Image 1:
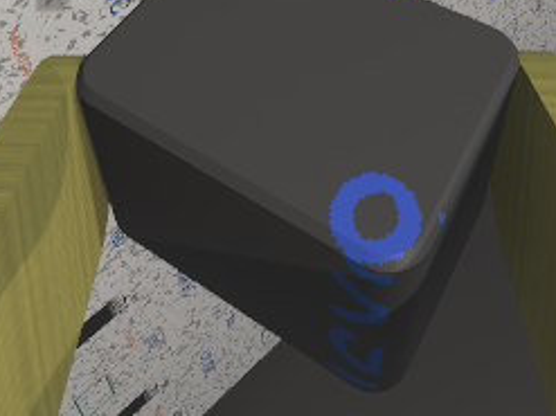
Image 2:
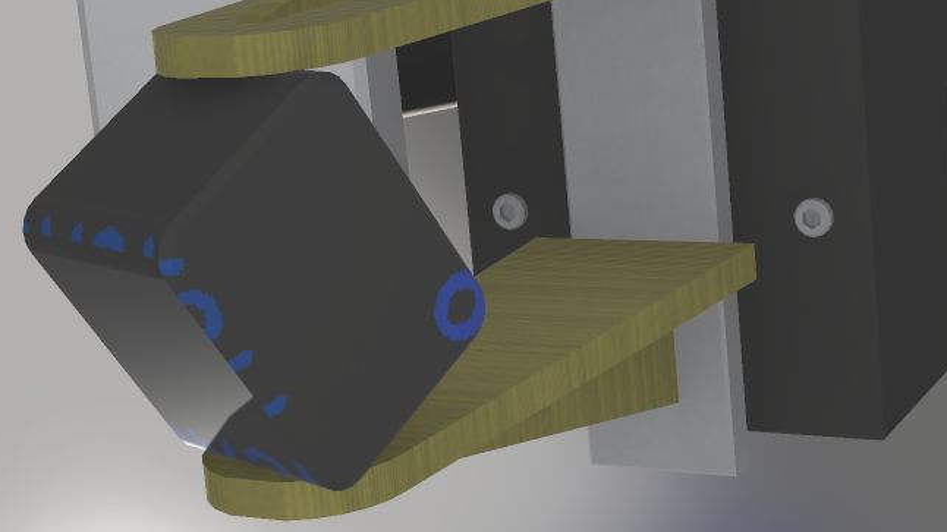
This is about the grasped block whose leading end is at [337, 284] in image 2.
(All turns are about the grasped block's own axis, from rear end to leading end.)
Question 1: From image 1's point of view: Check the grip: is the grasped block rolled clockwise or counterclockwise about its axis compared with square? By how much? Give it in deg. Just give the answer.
Clockwise, 32°
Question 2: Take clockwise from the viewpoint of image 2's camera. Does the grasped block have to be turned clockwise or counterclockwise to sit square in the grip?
Clockwise
